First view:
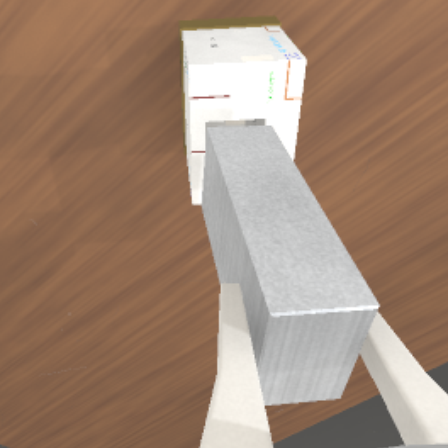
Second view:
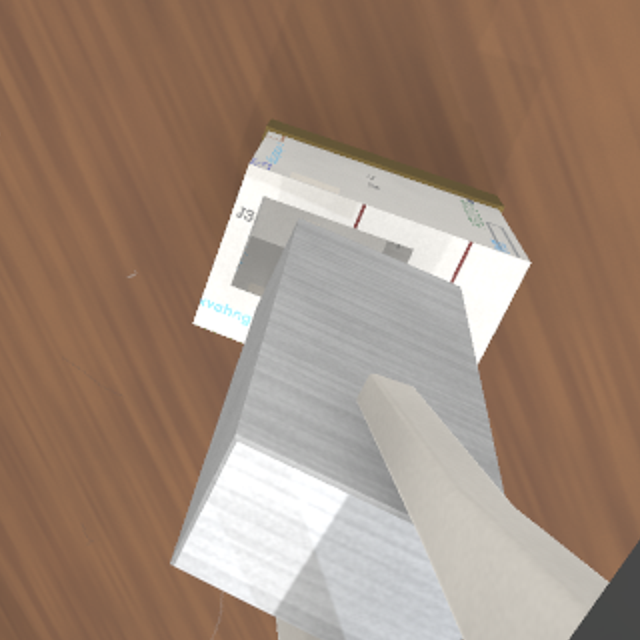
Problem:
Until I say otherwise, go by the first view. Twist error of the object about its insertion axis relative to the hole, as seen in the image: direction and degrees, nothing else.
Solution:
clockwise 4°
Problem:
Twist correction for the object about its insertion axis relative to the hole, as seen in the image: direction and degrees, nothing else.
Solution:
counterclockwise 4°
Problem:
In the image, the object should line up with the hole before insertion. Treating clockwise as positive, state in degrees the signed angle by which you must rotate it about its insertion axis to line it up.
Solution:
-4°
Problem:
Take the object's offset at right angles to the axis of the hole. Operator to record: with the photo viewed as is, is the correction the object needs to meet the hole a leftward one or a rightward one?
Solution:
Rightward
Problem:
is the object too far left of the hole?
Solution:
yes
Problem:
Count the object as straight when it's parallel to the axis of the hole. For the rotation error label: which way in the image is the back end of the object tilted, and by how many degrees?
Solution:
Right, 3°
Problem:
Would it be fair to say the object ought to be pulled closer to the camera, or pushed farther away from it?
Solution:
pushed
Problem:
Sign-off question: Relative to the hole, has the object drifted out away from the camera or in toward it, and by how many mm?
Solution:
In toward the camera, 8.4 mm
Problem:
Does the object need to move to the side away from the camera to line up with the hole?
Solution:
Yes
